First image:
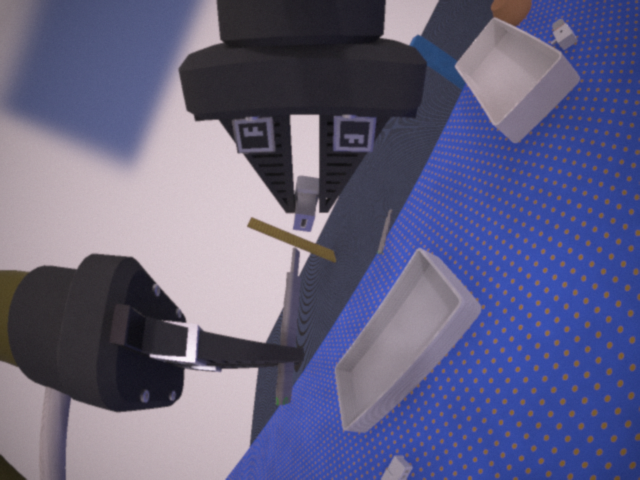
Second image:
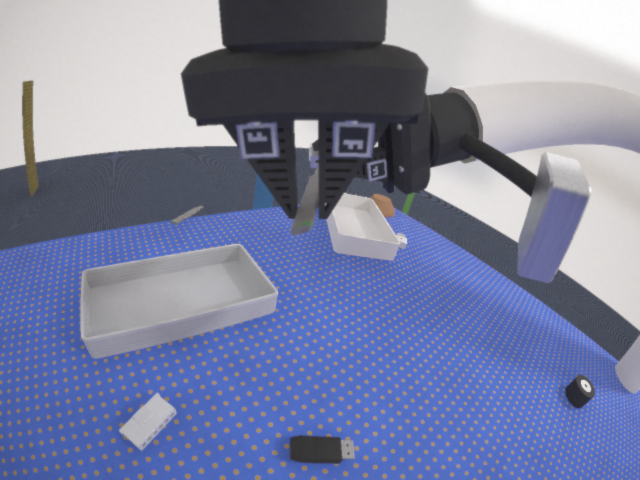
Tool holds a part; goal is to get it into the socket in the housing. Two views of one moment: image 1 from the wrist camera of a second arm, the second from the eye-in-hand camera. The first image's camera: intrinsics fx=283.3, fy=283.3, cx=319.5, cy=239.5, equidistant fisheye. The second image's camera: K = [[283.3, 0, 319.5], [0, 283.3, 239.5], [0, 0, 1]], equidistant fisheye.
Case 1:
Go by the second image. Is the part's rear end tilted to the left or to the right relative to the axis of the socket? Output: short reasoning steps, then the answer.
Leading end at (320, 167)
50 mm back along its center line: (307, 208)
If it were straight, that would be at (322, 208)
The difference has a component of 14.3 px to the left
At about 1.98 px/mm, that's 14.3 / 1.98 = 7.2 mm
Its rear end leans asin(7.2 / 50) = 8° that way, so its leading end points to the right
Final answer: Left
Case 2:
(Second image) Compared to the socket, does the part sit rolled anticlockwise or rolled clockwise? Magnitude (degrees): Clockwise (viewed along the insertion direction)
Anticlockwise, 26°
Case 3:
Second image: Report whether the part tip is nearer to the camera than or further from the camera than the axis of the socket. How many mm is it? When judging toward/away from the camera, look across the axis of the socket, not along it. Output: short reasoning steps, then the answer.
The second image: leading end at (320, 167), socket at (320, 161)
The first image: leading end at (296, 249), socket at (303, 223)
Let g be the gap along the axis, d the offset away from the second image's camera, and s the offset to the right in the second image
s ≈ 0.1 mm
In the second image it looks 3.9 mm out along the axis: 0.39 g + 0.92 d = 3.9
In the first image it looks 12.4 mm out along the axis: 0.82 g + 0.03 d - 0.57 s = 12.4
Solving: g = 15.3 mm, d = -2.2 mm
Final answer: Nearer, 2.2 mm
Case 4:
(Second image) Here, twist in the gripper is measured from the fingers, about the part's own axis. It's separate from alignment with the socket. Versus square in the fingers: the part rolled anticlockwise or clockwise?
Anticlockwise
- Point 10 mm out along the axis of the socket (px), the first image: (301, 240)
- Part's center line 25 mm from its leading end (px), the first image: (291, 303)
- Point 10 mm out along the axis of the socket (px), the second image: (320, 167)
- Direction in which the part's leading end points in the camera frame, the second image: [0.13, -0.62, 0.77]
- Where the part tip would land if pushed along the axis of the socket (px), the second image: (320, 159)
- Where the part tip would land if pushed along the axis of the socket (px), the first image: (299, 222)
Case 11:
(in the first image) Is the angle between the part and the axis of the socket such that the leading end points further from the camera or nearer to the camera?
Nearer
